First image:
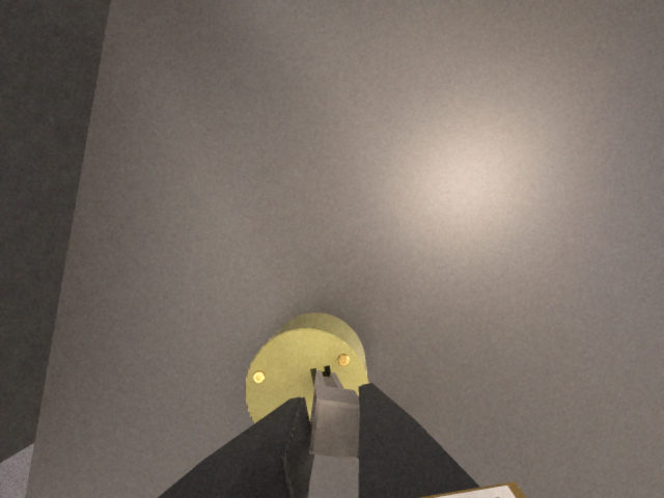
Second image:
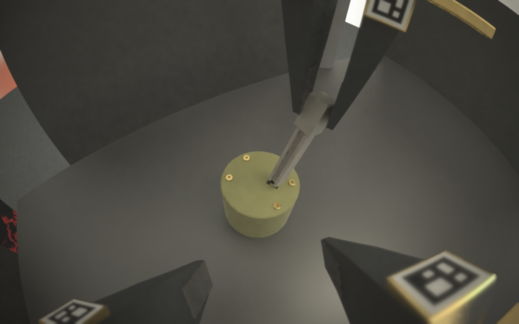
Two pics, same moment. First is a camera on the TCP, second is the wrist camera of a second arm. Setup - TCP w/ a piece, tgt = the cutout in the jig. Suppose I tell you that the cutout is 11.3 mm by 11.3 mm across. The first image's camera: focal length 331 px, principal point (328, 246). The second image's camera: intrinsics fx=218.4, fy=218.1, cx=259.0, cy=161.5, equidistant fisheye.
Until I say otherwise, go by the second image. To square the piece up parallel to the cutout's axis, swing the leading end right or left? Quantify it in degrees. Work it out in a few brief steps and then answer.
Leading end at (275, 180)
50 mm back along its center line: (300, 141)
If it were straight, that would be at (284, 142)
The difference has a component of 15.0 px right
At about 1.4 px/mm, that's 15.0 / 1.4 = 10.7 mm
Its back end leans asin(10.7 / 50) = 12° that way, so its leading end points left
So: right, 12°

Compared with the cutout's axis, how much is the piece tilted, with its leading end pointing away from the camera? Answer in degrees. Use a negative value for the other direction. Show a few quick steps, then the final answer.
If it were straight, the piece would be seen about 34° from end-on
It's seen about 42° from end-on
Its back end leans 42 - 34 = 8° away from the camera, so its leading end points toward the camera
So: -8

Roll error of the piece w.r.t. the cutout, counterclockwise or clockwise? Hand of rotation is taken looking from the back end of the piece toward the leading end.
clockwise

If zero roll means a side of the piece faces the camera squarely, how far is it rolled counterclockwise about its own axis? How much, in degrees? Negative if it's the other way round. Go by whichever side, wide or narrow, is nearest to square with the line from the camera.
-24

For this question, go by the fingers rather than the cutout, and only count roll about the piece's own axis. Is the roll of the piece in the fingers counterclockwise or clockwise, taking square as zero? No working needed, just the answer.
clockwise

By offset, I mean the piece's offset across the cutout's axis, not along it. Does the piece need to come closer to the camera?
No.

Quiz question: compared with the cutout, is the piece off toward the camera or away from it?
Toward it
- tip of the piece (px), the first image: (324, 381)
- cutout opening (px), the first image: (321, 377)
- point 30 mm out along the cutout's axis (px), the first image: (316, 400)
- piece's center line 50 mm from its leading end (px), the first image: (329, 401)
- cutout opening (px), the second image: (274, 181)
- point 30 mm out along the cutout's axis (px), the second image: (279, 161)
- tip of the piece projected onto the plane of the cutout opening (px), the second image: (275, 183)
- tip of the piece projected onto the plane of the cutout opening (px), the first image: (325, 378)

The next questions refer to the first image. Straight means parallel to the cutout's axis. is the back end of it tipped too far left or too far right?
right

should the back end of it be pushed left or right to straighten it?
left
